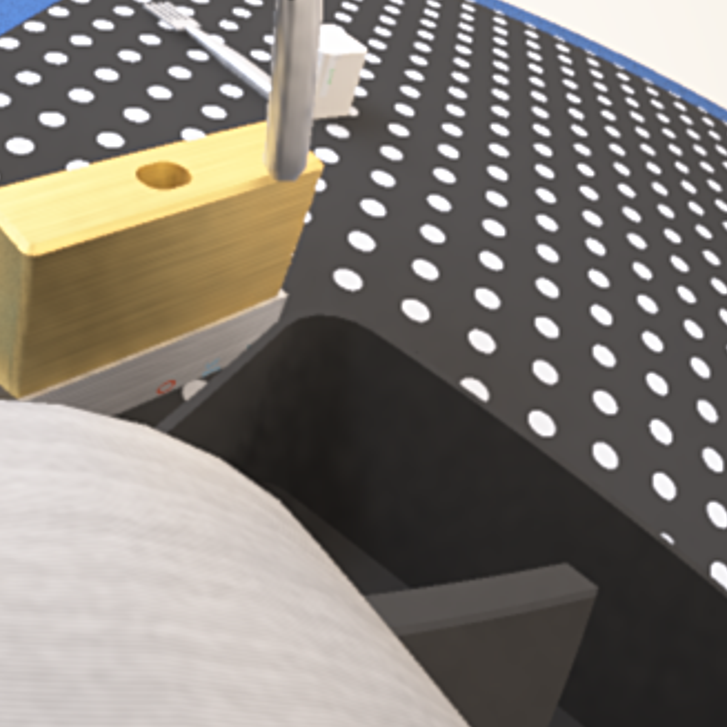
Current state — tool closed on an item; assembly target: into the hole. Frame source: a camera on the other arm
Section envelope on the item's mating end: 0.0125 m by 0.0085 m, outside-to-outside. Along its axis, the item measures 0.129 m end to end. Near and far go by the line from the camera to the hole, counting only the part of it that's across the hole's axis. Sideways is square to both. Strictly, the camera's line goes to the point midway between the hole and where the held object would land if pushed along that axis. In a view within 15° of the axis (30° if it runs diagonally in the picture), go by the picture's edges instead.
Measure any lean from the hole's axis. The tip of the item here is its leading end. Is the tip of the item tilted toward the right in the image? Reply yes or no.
yes
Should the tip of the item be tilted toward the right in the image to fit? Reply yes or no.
no
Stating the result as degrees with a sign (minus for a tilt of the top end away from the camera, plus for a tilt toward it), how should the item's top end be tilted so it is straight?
+7.6°
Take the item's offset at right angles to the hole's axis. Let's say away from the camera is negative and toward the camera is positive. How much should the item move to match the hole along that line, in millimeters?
+15 mm
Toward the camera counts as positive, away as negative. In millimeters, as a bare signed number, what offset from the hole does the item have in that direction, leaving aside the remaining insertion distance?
-15
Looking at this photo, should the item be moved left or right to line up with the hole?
It should be moved left.
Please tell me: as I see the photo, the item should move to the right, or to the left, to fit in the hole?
To the left
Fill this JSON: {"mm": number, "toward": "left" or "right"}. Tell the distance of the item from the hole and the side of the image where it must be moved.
{"mm": 32, "toward": "left"}
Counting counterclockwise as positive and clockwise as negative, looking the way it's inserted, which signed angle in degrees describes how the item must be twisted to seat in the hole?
29.2°
